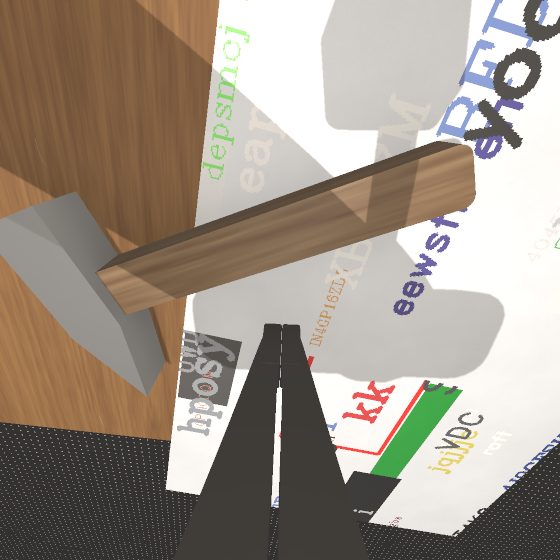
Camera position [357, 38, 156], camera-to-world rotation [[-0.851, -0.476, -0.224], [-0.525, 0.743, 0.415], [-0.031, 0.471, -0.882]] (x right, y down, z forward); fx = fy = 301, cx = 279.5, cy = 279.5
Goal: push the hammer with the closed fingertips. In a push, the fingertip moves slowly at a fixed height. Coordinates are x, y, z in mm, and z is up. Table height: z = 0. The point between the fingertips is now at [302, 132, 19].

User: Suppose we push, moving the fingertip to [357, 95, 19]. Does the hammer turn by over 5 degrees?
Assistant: Yes.

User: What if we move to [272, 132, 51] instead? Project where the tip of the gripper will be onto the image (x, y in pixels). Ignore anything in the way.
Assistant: [331, 402]

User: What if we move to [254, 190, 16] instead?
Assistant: [296, 418]
